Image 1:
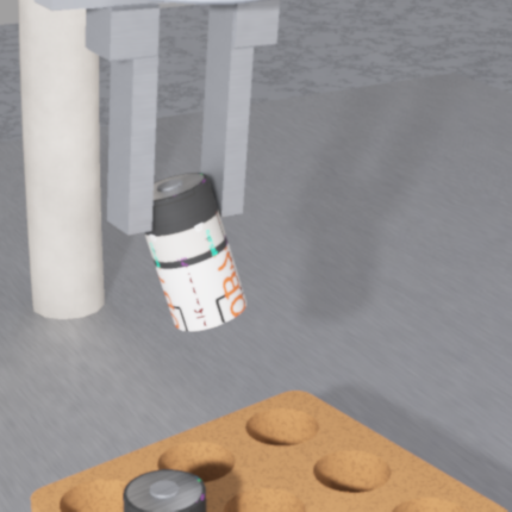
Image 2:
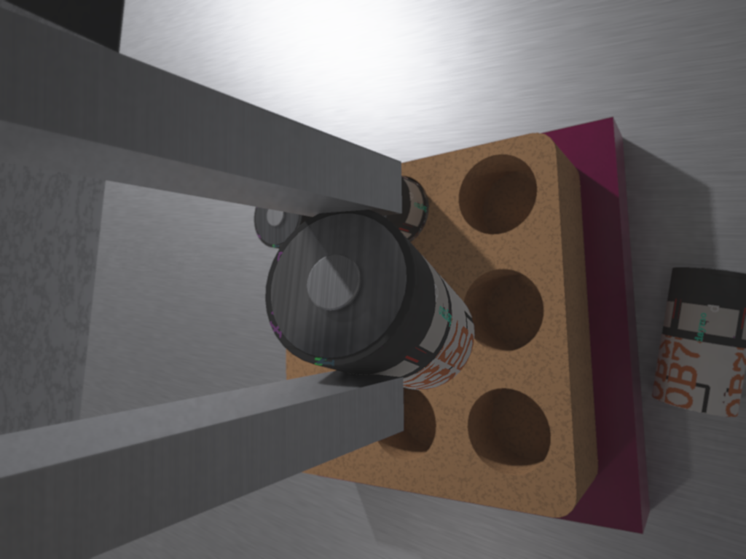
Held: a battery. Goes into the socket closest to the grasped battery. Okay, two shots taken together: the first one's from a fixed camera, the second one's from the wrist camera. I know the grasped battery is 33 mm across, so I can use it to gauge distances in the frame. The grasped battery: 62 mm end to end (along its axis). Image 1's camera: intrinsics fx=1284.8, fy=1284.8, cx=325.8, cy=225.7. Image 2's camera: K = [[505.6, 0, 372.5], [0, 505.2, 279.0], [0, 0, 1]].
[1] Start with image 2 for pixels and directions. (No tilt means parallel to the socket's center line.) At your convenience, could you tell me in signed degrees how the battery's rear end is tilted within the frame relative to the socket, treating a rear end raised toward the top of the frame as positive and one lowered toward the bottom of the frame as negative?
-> +11°
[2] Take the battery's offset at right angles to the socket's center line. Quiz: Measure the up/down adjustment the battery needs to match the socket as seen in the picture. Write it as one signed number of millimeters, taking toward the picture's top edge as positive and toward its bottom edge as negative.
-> +9 mm
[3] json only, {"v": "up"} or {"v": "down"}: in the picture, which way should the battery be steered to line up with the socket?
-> {"v": "up"}
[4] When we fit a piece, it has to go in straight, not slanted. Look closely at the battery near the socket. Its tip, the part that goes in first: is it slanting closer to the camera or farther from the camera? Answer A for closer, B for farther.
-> B
